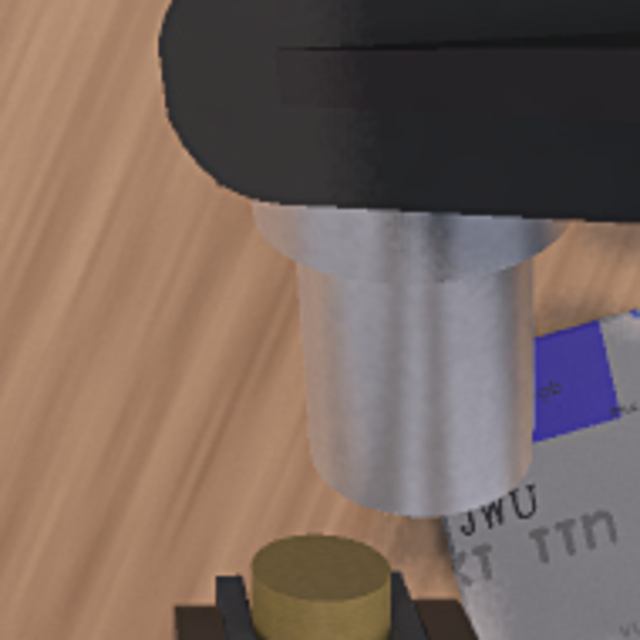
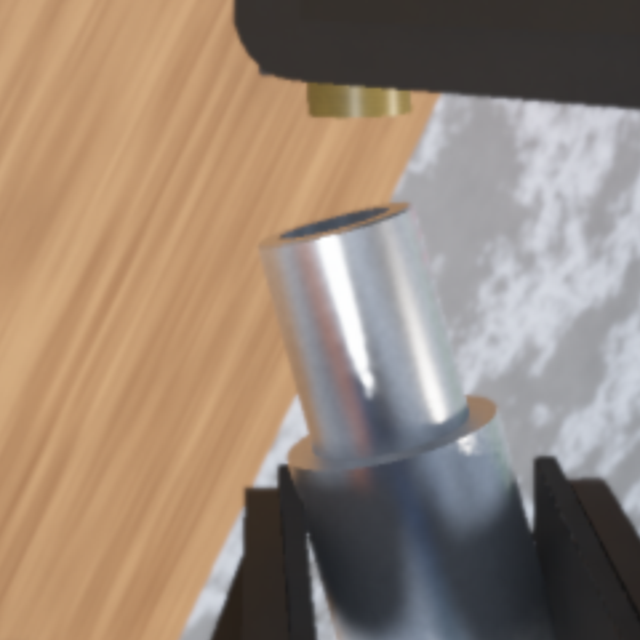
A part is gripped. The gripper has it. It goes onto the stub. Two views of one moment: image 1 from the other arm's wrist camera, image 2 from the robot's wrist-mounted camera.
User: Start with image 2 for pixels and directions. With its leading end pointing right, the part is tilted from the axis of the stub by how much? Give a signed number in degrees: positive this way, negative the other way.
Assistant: -14

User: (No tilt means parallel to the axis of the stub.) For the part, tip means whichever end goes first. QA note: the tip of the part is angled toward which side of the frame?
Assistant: Left

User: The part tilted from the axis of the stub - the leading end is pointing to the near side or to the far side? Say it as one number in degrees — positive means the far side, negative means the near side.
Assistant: 3

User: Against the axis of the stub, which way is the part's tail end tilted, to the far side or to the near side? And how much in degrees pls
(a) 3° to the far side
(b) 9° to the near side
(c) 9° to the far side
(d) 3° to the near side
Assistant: d

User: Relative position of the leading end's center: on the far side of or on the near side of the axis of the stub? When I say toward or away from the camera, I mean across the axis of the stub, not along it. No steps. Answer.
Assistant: Near side
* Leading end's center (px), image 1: (419, 449)
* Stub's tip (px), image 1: (320, 566)
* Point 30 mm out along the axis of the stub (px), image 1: (322, 177)
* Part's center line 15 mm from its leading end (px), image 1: (413, 272)
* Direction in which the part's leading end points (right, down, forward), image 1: [0.15, 0.86, 0.49]
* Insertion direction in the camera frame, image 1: [0.05, 0.95, 0.29]
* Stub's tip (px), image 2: (359, 113)
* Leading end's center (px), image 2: (333, 223)
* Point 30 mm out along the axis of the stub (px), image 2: (367, 407)
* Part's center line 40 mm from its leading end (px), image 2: (442, 621)
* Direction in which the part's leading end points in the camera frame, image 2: [-0.27, -0.96, -0.04]
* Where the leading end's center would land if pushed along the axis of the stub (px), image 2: (331, 119)
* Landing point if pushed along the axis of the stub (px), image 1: (416, 572)

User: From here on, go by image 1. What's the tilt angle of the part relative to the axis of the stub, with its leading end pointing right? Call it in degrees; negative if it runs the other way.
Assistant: 3

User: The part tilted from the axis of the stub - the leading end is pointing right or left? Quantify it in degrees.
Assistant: Right, 3°
